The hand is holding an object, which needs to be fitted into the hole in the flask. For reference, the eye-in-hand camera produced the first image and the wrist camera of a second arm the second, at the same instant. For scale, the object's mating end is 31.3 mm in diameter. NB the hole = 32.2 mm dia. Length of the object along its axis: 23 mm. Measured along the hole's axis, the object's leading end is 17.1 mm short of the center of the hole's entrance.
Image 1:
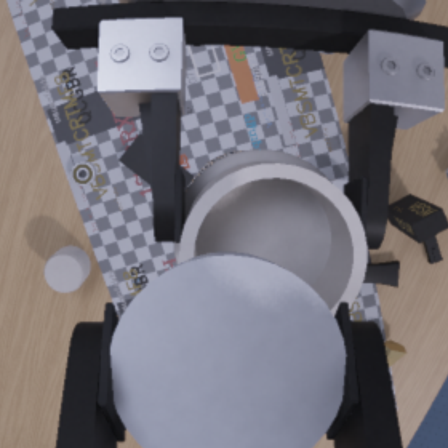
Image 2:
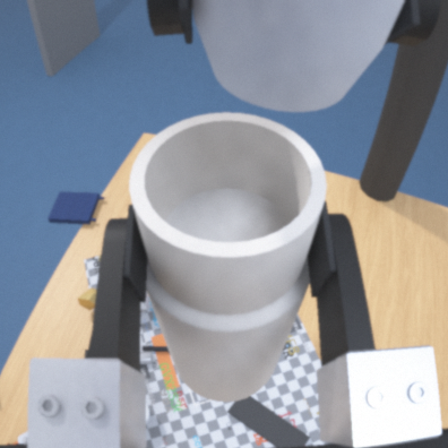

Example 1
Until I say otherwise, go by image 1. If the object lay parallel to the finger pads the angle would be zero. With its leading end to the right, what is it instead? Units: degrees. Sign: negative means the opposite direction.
1

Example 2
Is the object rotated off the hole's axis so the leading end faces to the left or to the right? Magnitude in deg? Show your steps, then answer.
Leading end at [226, 332]
20 mm back along its center line: [227, 369]
If it were straight, that would be at [231, 376]
The difference has a component of 3.4 px to the left
At about 7.05 px/mm, that's 3.4 / 7.05 = 0.5 mm
Its tail end leans asin(0.5 / 20) = 1° that way, so its leading end points to the right
=> right, 1°

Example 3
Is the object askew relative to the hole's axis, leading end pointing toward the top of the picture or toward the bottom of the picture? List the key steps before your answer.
Leading end at [226, 332]
20 mm back along its center line: [227, 369]
If it were straight, that would be at [231, 376]
The difference has a component of 6.4 px toward the top of the picture
At about 6.54 px/mm, that's 6.4 / 6.54 = 1.0 mm
Its tail end leans asin(1.0 / 20) = 3° that way, so its leading end points toward the bottom of the picture
=> down

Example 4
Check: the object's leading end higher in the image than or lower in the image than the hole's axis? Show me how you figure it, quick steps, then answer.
Leading end at [226, 332], hole at [274, 258]
Gap along the axis ≈ 17.1 mm
Pushed straight in, it lands at [224, 306]
Its miss has a component of 48.5 px toward the bottom of the picture
Scale that way ≈ 4.83 px/mm
Offset = 48.5 / 4.83 = 10.0 mm
=> lower

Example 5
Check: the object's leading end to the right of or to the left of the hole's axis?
left

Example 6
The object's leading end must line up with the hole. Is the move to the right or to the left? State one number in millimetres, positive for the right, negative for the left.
10.0
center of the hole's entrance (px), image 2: [228, 173]
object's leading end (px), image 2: [281, 69]
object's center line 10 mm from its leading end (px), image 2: [289, 22]
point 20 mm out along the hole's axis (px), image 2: [229, 86]
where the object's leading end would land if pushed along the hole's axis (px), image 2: [273, 137]

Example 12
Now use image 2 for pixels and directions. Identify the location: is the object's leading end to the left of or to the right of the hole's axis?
right
